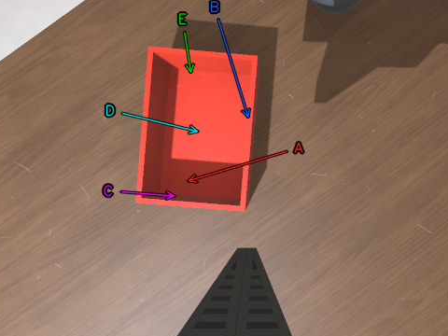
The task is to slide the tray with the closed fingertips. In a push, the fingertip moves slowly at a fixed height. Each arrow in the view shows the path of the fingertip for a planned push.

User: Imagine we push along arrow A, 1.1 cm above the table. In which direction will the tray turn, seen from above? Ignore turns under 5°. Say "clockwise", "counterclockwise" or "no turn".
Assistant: clockwise
